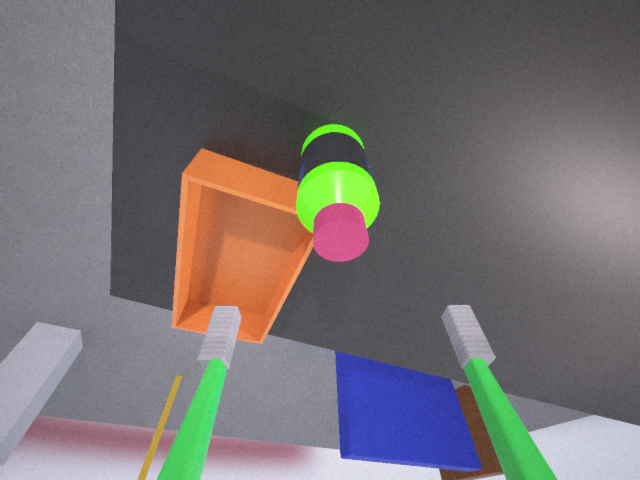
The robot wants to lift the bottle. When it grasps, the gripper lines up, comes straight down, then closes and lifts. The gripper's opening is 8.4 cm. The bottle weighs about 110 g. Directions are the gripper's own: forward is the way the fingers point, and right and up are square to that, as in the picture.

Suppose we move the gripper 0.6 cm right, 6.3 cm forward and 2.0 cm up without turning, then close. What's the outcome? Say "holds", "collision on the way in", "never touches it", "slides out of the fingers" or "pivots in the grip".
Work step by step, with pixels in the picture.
Open fingertips: [268, 188] and [425, 188]
Their height above the table: 7.2 cm
Way in: clear.
The fingers overlap it by 2.6 cm from their tips.
They meet a corner or a slope.
That's too steep for friction to hold.
Answer: slides out of the fingers
